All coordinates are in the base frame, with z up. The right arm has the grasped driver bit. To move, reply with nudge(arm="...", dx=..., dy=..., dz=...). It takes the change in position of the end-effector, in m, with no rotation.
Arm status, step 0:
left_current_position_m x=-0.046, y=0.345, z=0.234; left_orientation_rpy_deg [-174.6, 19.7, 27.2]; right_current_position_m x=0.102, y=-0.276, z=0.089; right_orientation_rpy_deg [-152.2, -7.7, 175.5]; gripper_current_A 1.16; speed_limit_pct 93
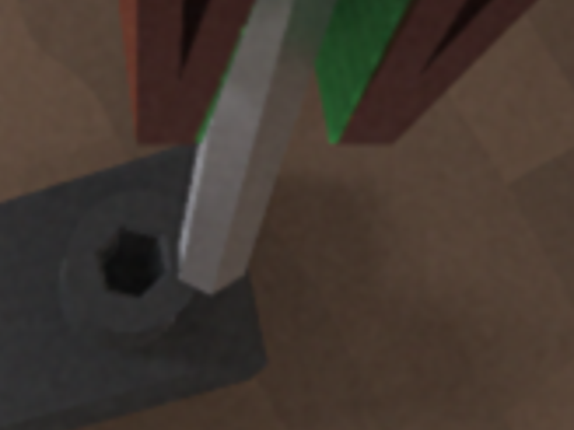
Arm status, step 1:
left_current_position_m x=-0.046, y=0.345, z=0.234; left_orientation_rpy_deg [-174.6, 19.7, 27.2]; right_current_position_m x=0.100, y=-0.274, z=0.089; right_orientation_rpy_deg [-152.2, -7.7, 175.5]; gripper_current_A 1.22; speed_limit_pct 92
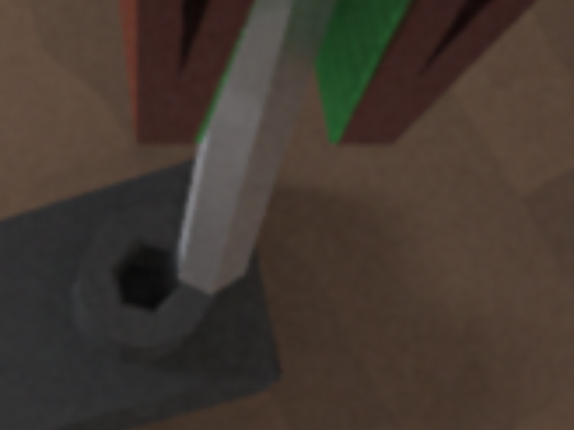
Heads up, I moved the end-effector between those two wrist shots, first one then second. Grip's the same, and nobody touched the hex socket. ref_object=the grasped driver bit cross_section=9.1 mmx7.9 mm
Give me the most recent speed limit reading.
92%

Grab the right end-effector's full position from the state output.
x=0.100, y=-0.274, z=0.089

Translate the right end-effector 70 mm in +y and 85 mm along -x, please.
nudge(arm="right", dx=-0.085, dy=0.070, dz=0.000)
